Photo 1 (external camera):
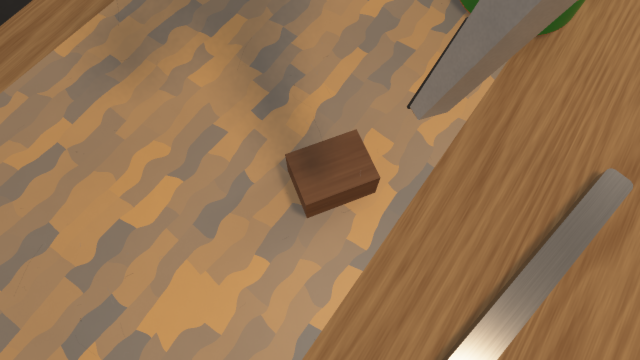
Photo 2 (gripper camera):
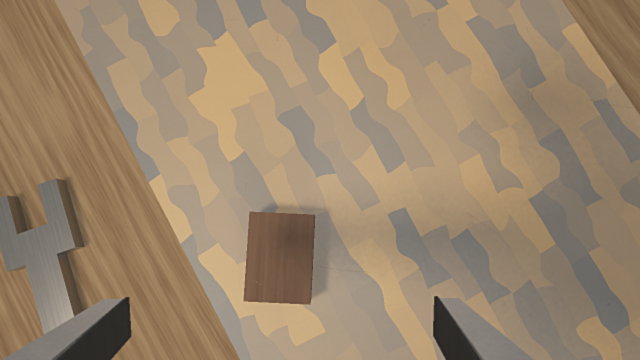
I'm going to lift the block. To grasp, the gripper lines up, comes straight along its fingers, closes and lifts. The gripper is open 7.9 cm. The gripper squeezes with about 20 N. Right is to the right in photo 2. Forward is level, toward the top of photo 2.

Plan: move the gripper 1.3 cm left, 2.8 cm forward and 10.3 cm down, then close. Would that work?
Yes

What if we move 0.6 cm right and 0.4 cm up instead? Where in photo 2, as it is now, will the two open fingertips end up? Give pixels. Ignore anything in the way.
(146, 318) and (458, 318)

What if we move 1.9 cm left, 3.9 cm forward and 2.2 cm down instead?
(105, 179) and (351, 178)

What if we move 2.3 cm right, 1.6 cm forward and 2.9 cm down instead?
(240, 252) and (480, 251)

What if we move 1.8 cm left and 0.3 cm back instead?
(62, 328) and (366, 327)
